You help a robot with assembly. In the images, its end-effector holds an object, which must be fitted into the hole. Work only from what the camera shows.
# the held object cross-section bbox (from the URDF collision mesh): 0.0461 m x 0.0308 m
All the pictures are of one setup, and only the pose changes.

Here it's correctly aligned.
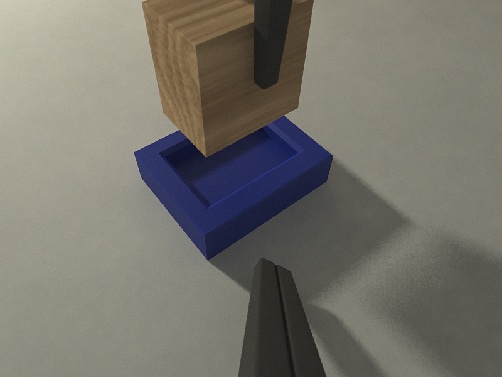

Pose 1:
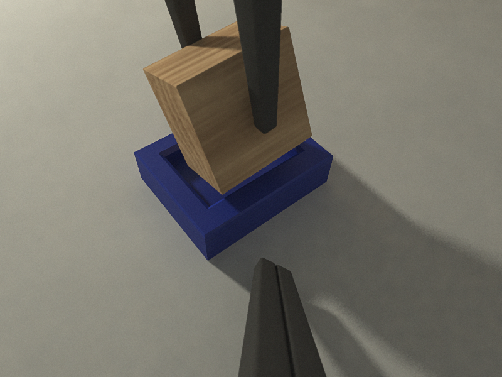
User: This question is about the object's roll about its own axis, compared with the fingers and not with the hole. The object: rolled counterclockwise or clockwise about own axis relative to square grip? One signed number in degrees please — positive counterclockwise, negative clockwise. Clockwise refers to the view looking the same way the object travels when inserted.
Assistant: -1.5
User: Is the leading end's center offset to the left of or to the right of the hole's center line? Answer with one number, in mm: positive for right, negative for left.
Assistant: 7.3
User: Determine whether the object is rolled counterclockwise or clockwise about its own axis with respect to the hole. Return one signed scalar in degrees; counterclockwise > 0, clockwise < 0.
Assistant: -2.6

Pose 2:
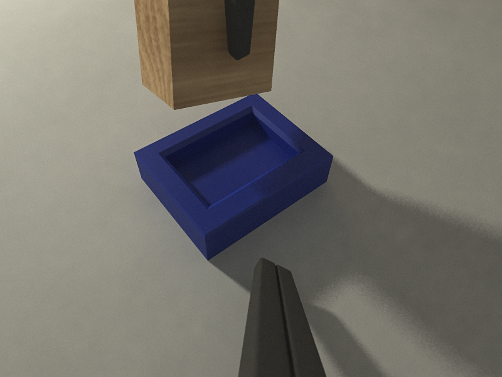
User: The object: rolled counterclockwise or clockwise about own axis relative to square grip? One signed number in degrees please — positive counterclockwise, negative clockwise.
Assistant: -7.4
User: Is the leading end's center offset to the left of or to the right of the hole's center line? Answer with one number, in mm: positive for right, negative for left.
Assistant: -9.7
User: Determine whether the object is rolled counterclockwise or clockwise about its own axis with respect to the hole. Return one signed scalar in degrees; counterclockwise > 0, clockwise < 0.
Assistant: -4.5

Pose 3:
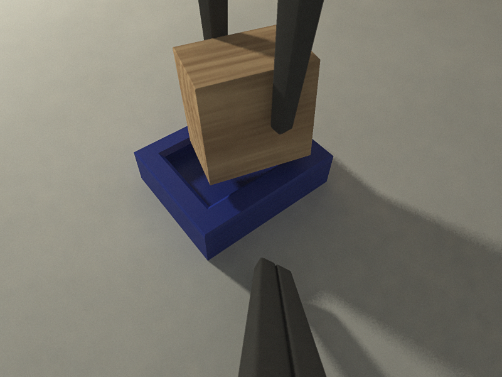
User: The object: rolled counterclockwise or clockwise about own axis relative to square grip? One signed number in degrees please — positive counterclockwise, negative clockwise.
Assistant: -17.0
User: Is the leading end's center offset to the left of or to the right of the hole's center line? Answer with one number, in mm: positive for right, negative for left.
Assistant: 7.5
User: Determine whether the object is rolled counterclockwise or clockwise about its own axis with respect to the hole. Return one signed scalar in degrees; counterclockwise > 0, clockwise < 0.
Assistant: -17.0

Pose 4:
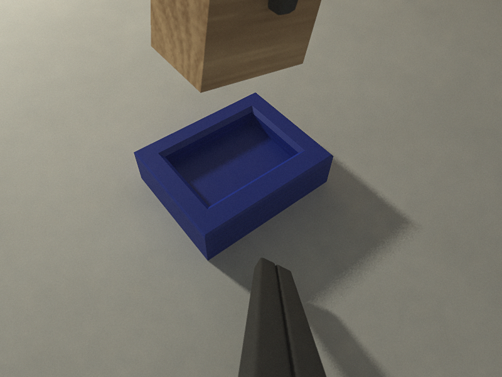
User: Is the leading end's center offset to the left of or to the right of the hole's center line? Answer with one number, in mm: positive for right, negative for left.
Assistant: -0.3
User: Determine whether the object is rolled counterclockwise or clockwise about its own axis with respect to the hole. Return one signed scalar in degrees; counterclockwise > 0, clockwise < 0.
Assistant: 0.0

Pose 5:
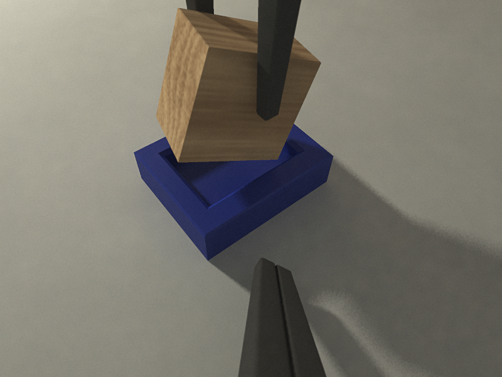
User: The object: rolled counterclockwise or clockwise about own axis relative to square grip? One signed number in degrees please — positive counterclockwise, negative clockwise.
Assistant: -14.1
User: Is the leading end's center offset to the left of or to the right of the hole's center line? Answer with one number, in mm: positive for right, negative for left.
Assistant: -6.4
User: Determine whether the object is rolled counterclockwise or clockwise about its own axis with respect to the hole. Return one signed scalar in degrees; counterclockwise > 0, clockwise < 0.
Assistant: -14.3

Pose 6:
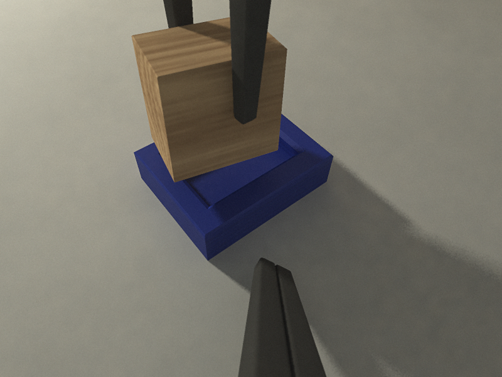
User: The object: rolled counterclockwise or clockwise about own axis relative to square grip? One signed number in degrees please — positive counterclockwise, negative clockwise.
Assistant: -12.4
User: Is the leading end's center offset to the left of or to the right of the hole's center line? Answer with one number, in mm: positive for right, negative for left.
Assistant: -7.9
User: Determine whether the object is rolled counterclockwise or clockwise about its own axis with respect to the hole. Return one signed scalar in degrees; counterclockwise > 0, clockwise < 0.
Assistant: -12.4

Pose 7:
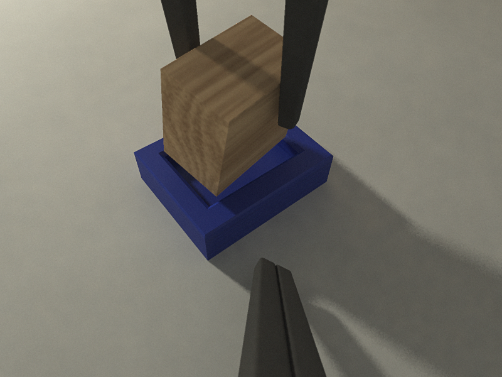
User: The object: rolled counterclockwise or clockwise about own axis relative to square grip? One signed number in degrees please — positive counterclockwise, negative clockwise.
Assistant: -12.7
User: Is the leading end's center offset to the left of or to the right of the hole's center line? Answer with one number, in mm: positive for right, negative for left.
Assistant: -2.2
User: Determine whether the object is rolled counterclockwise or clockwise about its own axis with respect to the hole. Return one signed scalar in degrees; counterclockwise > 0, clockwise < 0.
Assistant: 11.1
